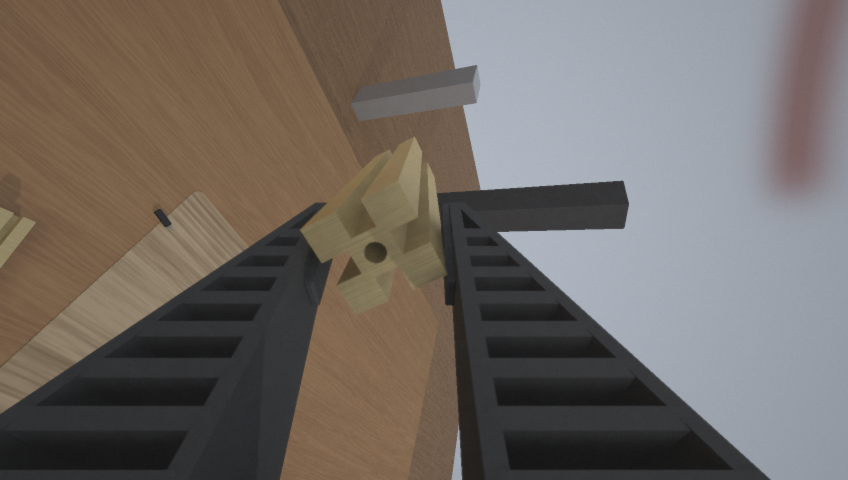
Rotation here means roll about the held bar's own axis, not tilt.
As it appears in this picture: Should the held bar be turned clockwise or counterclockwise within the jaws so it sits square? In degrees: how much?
clockwise, 26°

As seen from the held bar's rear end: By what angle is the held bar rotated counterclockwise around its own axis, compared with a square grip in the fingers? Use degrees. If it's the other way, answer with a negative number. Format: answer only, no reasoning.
26

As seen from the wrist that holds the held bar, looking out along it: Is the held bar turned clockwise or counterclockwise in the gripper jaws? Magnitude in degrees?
counterclockwise, 26°
